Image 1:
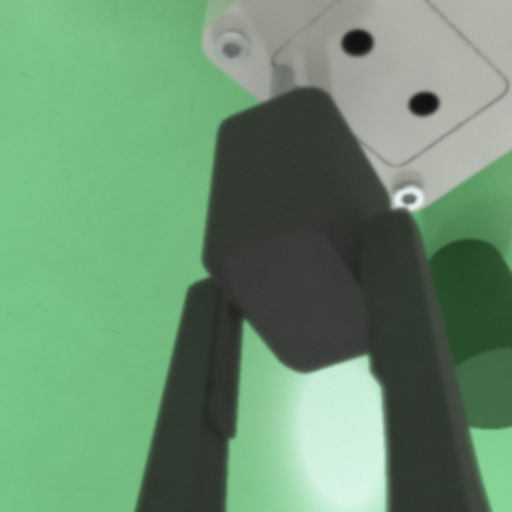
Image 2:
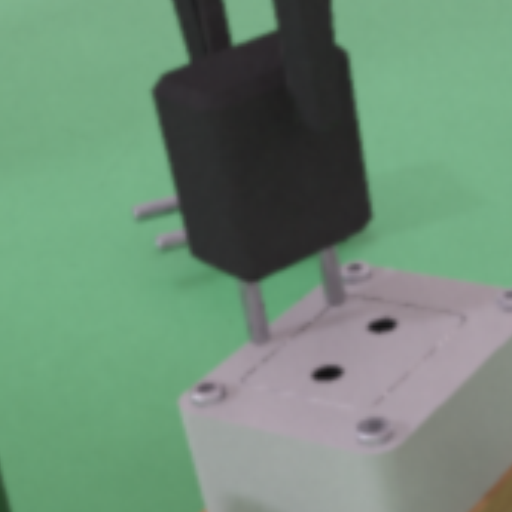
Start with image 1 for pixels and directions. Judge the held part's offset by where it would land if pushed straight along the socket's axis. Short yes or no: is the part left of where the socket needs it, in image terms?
Yes

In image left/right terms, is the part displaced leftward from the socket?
Yes

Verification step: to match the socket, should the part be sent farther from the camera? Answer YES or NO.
NO

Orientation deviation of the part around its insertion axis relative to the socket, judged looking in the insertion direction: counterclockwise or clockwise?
clockwise

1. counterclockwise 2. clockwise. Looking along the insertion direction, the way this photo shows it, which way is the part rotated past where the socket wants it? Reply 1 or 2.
2
